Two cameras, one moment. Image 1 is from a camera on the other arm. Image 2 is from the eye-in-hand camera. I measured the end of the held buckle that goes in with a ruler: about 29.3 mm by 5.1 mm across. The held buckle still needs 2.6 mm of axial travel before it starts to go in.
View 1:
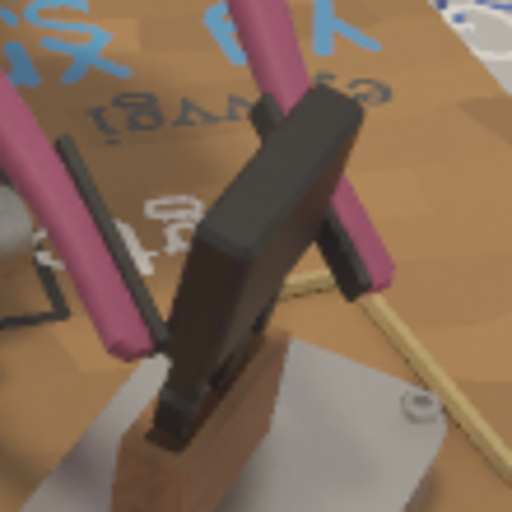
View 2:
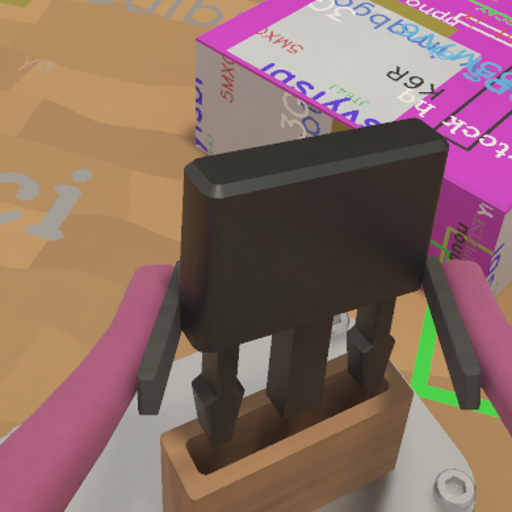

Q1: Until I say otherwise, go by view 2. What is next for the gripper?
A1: Swing the held buckle's tail end 10.6 degrees closer to the camera, pivoting on its lower end. Then guide it straight in.

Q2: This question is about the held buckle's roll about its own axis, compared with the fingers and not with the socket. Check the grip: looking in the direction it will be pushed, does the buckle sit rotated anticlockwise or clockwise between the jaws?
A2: It sits rotated anticlockwise between the jaws.

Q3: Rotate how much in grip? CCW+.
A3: -29.4°
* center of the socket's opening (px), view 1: [208, 385]
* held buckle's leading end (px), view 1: [211, 371]
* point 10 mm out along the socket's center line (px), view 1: [218, 330]
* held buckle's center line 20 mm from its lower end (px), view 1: [245, 275]
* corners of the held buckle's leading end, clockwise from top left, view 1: [239, 306], [269, 323], [182, 441], [149, 423]
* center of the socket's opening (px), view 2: [291, 414]
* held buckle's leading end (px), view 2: [292, 402]
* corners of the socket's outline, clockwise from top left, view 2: [182, 441], [370, 358], [392, 388], [201, 477]
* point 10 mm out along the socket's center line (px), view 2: [296, 369]
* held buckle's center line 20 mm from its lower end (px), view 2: [307, 285]
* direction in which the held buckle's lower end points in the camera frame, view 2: [-0.11, 0.88, 0.47]
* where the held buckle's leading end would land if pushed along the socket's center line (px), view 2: [291, 413]
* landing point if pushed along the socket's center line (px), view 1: [209, 385]

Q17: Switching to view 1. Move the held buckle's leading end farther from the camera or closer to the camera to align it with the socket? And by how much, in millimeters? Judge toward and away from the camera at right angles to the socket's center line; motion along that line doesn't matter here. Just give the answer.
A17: 0.1 mm farther

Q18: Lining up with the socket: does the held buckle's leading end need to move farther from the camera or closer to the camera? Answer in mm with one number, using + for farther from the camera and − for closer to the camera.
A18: 0.1

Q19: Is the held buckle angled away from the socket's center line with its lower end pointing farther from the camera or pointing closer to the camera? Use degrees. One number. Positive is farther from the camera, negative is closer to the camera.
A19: 8.8

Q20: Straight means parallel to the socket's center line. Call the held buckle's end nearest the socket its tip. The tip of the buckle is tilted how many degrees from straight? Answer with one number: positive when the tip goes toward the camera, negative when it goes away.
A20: -8.8°
